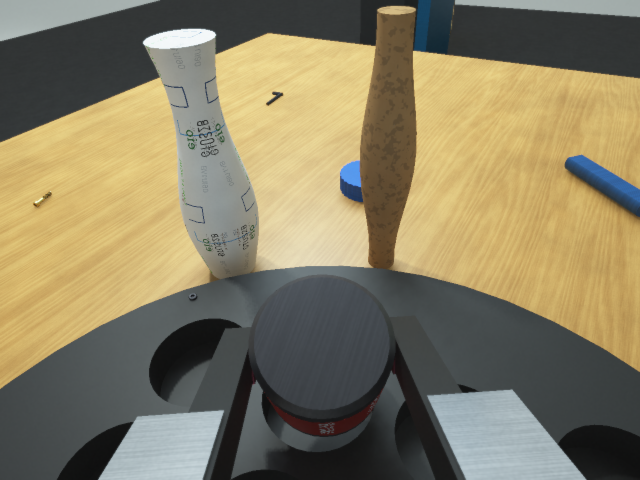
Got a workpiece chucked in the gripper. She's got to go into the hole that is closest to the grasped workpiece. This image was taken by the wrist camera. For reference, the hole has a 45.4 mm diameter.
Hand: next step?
Tilt the workpiece's back end 20° further from the camera, pivoting on its lower end. Shift the workpiece 0.29 cm to the left. Then push it straight in.
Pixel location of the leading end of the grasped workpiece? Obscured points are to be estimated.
[323, 375]
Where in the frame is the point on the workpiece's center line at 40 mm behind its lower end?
[321, 343]
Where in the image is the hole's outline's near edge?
[322, 451]
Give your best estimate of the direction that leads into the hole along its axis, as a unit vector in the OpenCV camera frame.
[0.04, 0.77, 0.63]
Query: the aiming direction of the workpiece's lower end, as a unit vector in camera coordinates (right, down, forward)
[0.02, 0.51, 0.86]
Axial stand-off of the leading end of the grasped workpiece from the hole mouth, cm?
1.24 cm
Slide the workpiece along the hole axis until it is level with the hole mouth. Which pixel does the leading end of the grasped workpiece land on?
[325, 393]
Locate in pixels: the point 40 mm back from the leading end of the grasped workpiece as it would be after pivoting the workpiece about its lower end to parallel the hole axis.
[319, 305]
